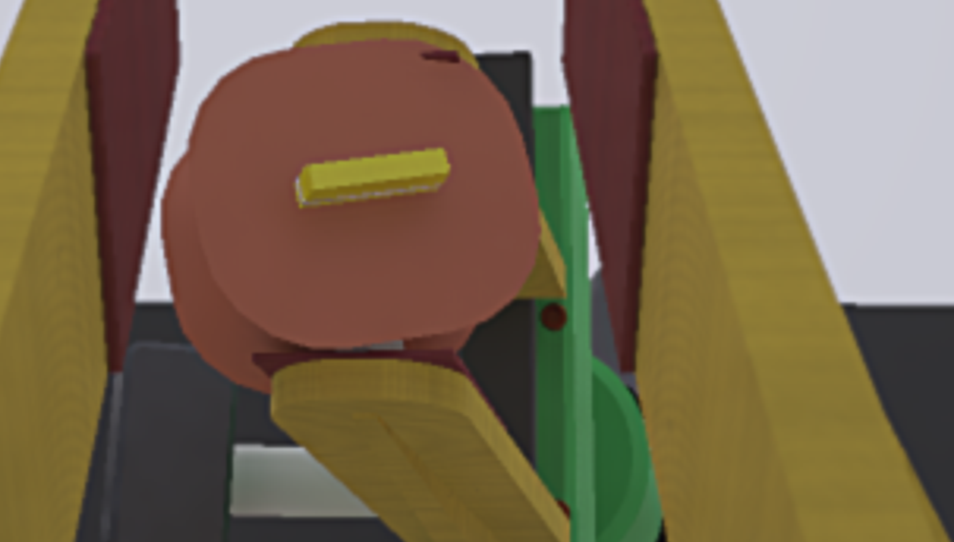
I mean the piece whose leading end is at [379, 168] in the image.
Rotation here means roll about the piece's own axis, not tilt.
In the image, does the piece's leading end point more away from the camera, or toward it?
toward
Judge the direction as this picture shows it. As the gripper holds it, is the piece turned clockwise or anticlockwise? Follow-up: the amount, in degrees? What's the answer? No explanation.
14° anticlockwise
